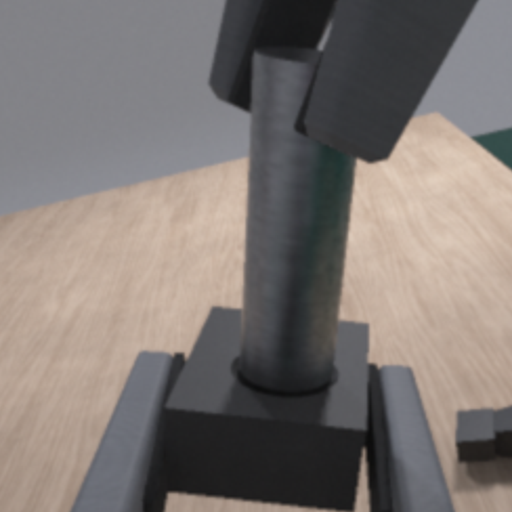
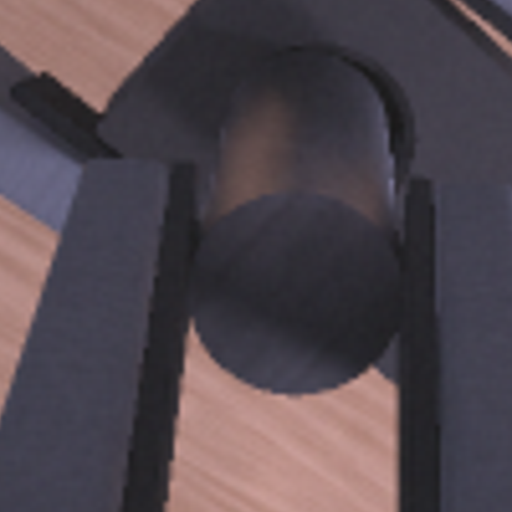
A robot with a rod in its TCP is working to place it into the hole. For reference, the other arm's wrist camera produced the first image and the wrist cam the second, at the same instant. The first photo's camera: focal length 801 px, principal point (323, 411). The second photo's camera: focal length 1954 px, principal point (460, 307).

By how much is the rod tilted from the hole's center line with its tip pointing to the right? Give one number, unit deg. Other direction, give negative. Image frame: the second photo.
0.1

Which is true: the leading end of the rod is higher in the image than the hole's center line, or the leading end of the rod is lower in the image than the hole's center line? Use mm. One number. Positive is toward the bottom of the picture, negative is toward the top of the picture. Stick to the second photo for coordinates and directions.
-1

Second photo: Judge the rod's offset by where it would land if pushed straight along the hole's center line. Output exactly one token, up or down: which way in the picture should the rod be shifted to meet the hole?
down
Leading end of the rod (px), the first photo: (286, 368)
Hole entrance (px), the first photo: (284, 370)
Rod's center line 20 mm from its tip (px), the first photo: (295, 253)
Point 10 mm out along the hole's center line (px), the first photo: (289, 316)
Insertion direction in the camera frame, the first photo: [-0.09, 0.86, 0.51]
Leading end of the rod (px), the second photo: (305, 132)
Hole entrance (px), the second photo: (320, 137)
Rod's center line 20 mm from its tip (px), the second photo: (302, 189)
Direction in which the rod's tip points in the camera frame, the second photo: [-0.06, -0.33, 0.94]
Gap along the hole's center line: 1 mm
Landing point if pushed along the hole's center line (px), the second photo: (305, 128)
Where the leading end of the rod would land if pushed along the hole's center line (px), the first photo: (285, 375)
